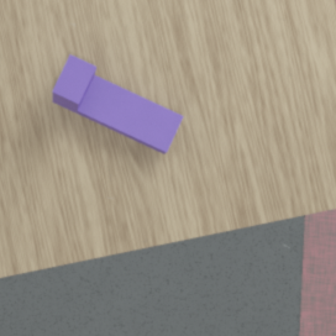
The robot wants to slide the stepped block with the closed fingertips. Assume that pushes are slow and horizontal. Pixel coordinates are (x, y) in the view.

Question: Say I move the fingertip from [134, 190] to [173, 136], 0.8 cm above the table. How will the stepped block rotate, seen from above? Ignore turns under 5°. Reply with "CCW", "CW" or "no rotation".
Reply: CCW
